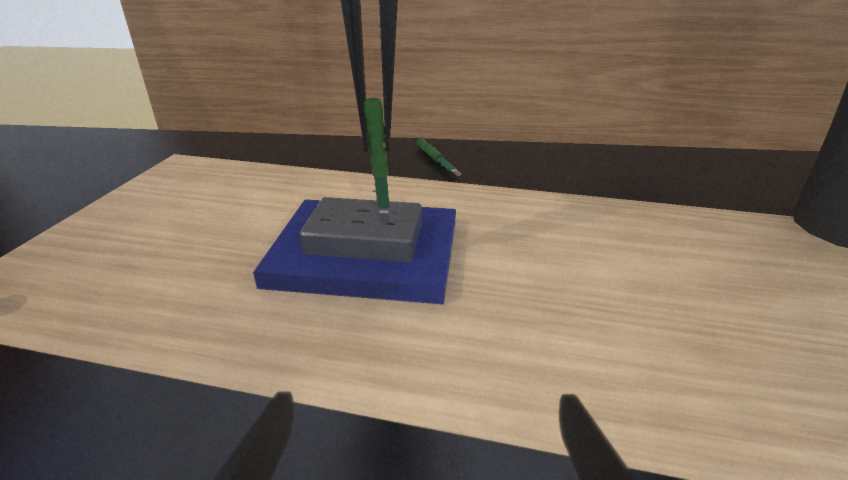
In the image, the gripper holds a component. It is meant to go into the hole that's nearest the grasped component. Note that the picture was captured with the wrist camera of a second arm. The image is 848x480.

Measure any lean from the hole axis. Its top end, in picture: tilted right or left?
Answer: left
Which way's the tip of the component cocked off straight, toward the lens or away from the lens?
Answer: Away
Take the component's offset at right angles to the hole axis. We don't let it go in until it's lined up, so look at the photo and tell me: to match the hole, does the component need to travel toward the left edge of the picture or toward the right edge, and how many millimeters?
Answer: Toward the right edge, 3.4 mm
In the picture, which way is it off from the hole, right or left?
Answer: left
